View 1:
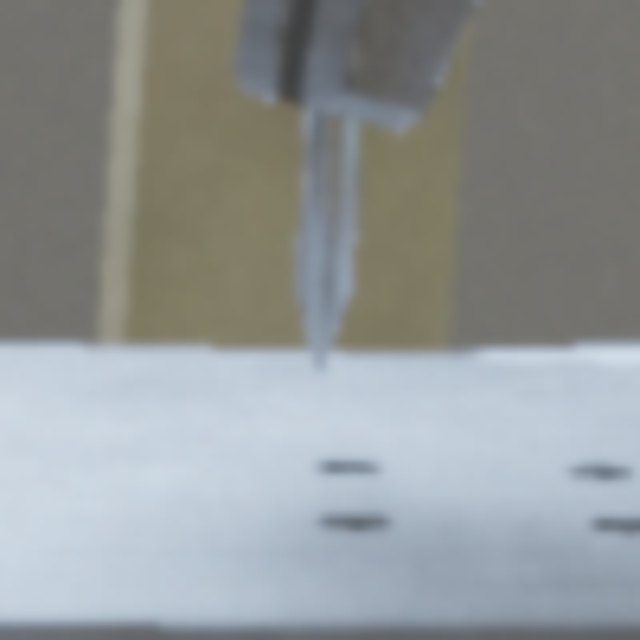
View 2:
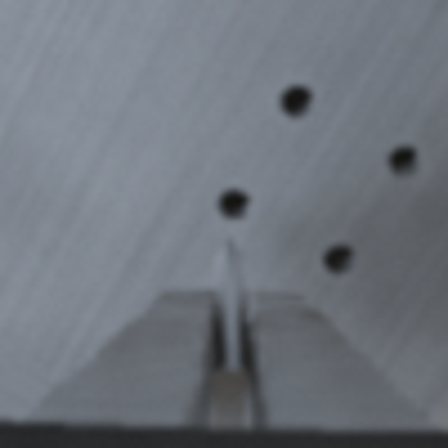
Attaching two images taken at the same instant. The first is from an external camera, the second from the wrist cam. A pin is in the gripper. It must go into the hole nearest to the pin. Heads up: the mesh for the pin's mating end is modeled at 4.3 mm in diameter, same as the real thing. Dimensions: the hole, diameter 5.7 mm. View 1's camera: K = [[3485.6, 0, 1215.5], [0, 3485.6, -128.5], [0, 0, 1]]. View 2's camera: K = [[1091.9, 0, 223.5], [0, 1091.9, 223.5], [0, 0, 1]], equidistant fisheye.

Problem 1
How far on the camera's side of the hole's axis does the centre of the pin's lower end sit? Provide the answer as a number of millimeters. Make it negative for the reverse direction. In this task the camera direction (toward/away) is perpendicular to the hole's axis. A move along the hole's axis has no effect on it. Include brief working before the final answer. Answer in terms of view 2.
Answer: View 2: tip at [231, 241], hole at [234, 204]
View 1: tip at [319, 369], hole at [348, 467]
Let g be the gap along the axis, d the offset away from view 2's camera, and s the offset to the right in view 2
s ≈ -0.4 mm
In view 2 it looks 5.9 mm out along the axis: 0.38 g + 0.92 d = 5.9
In view 1 it looks 7.7 mm out along the axis: 0.98 g - 0.1 d - 0.17 s = 7.7
Solving: g = 8.1 mm, d = 3.1 mm
So: -3.1
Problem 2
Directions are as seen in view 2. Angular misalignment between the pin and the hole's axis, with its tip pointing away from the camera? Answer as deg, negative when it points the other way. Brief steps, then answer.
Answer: Tip at [231, 241]
30 mm back along its center line: [231, 339]
If it were straight, that would be at [228, 334]
The difference has a component of 4.5 px away from the camera
At about 6.47 px/mm, that's 4.5 / 6.47 = 0.7 mm
Its tail end leans asin(0.7 / 30) = 1° that way, so its tip points towards the camera
So: -1
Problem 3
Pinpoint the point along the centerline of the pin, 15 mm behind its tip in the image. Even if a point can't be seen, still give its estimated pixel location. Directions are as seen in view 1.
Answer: [329, 185]
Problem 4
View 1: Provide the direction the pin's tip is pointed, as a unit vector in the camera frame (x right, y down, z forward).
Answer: [-0.06, 1.00, 0.05]
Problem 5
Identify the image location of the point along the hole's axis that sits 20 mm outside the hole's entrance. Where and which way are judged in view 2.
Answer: [233, 256]
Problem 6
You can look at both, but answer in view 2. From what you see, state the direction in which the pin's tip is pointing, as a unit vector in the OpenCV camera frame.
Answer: [0.00, -0.42, 0.91]
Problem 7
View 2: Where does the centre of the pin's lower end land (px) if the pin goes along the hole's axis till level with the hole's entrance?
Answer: [231, 221]
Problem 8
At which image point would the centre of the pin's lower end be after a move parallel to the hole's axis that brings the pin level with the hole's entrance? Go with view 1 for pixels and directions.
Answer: [313, 469]
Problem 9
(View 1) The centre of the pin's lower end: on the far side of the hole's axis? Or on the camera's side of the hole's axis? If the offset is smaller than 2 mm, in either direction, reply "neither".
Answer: neither
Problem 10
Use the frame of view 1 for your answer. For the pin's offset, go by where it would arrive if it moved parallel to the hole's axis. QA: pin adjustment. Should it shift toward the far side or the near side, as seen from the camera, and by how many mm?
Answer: Far side, 1.1 mm
